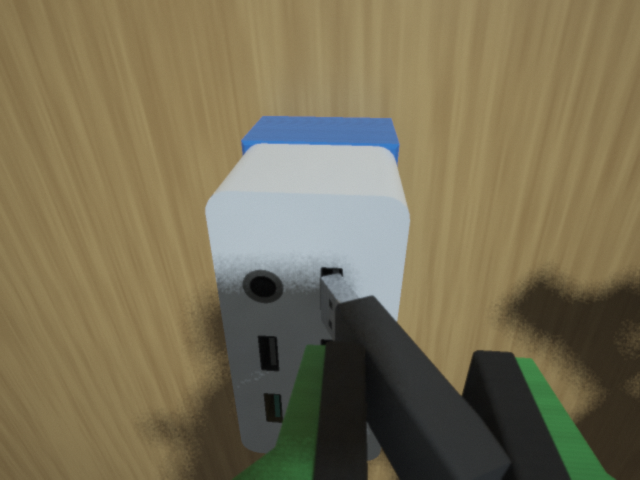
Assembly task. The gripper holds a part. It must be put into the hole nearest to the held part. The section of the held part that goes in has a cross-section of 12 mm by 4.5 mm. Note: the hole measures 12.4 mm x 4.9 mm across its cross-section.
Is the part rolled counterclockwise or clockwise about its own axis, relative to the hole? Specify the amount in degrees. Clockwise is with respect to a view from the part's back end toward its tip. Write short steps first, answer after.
Across its tip, its midline runs from [320, 299] to [339, 294]
Matched to the hole, that would run from [320, 299] to [339, 294]
So it's rolled about 0°
Answer: 0°
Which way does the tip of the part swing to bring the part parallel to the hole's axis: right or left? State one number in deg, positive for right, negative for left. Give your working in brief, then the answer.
Tip at [330, 297]
30 mm back along its center line: [401, 399]
If it were straight, that would be at [319, 416]
The difference has a component of 81.8 px right
At about 6.3 px/mm, that's 81.8 / 6.3 = 13.0 mm
Its back end leans asin(13.0 / 30) = 26° that way, so its tip points left
Answer: 26
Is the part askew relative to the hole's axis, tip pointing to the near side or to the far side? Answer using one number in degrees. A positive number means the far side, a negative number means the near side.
4
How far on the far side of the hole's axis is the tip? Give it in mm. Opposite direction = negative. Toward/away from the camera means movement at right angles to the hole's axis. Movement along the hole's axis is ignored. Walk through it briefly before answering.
Tip at [330, 297], hole at [331, 290]
Gap along the axis ≈ 1.3 mm
Pushed straight in, it lands at [330, 293]
Its miss has a component of 3.4 px to the far side
Scale that way ≈ 3.53 px/mm
Offset = 3.4 / 3.53 = 1.0 mm
Answer: 1.0
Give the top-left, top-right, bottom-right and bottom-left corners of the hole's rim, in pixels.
[320, 266], [343, 268], [341, 312], [320, 311]
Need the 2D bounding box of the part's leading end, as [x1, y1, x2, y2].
[320, 272, 339, 320]
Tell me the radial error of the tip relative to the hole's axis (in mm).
1.0 mm
